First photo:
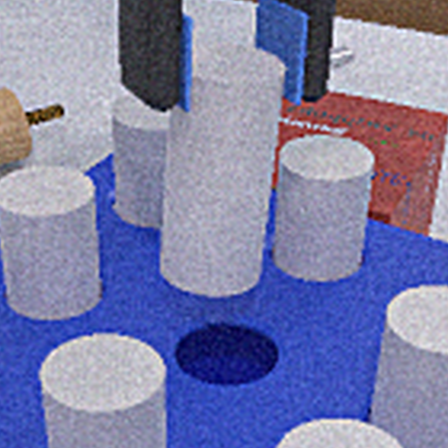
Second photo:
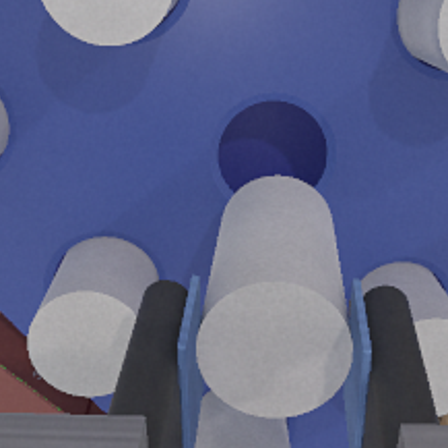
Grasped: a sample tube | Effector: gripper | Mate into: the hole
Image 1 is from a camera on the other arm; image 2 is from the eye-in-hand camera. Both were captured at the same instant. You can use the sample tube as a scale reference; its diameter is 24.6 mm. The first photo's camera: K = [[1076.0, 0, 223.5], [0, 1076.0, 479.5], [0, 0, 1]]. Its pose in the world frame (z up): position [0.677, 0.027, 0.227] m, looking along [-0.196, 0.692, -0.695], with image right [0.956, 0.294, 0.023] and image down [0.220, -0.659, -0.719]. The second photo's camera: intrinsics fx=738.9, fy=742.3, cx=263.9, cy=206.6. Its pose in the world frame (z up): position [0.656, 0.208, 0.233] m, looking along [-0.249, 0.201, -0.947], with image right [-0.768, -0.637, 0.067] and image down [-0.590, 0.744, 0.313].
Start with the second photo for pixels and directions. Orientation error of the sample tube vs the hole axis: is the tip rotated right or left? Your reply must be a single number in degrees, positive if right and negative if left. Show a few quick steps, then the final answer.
Tip at (277, 227)
50 mm back along its center line: (274, 347)
If it were straight, that would be at (303, 334)
The difference has a component of 31.6 px left
At about 6.32 px/mm, that's 31.6 / 6.32 = 5.0 mm
Its tail end leans asin(5.0 / 50) = 6° that way, so its tip points right
Answer: 6
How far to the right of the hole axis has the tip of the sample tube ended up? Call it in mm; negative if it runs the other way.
-3.4
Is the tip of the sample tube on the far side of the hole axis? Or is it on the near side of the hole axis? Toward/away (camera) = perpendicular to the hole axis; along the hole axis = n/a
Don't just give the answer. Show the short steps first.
The second photo: tip at (277, 227), hole at (273, 156)
The first photo: tip at (209, 273), hole at (226, 348)
Let g be the gap along the axis, d the offset away from the second photo's camera, and s the offset to the right in the second photo
s ≈ -3.4 mm
In the second photo it looks 15.0 mm out along the axis: 0.26 g + 0.96 d + 0.04 s = 15.0
In the first photo it looks 18.2 mm out along the axis: 0.8 g + 0.47 d - 0.38 s = 18.2
Solving: g = 14.1 mm, d = 11.9 mm
Answer: far side
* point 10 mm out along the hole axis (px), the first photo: (227, 315)
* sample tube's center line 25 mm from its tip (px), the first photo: (218, 177)
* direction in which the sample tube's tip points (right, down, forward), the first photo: [-0.09, 0.77, 0.64]
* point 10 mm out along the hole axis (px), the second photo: (276, 168)
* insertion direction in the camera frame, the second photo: [-0.07, -0.31, 0.95]
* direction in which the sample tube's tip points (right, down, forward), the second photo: [0.02, -0.36, 0.93]
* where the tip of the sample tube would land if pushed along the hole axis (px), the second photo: (272, 206)
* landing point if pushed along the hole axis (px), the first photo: (208, 321)
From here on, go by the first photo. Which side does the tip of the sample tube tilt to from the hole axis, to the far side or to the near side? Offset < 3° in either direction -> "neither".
near side
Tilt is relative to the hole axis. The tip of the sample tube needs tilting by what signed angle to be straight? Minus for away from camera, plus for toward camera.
-4°
